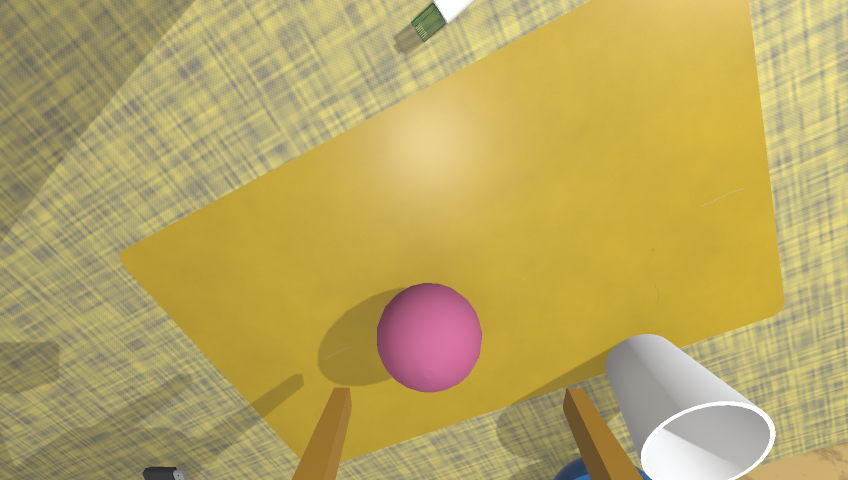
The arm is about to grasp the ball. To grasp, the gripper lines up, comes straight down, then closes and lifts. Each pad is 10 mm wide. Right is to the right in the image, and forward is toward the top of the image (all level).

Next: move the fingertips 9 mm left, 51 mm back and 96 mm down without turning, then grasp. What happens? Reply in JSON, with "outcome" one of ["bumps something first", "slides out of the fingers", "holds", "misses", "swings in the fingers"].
{"outcome": "holds"}
